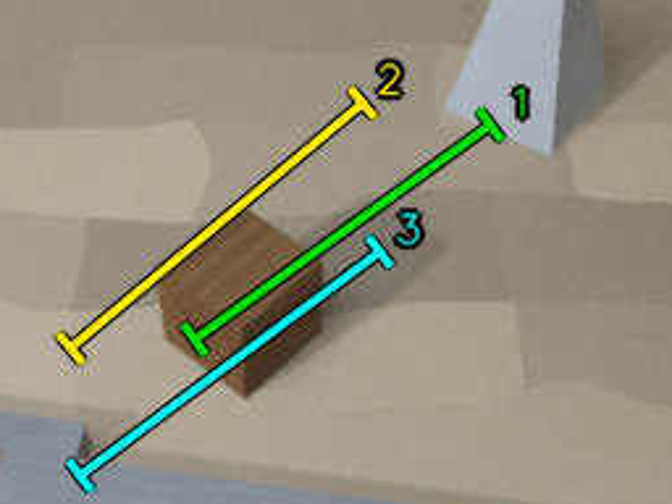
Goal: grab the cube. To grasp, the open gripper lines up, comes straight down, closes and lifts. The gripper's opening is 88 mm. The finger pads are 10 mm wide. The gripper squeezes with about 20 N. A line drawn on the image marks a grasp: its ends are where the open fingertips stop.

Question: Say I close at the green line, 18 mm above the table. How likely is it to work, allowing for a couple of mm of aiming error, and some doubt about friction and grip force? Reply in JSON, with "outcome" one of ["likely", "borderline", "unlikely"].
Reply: {"outcome": "likely"}
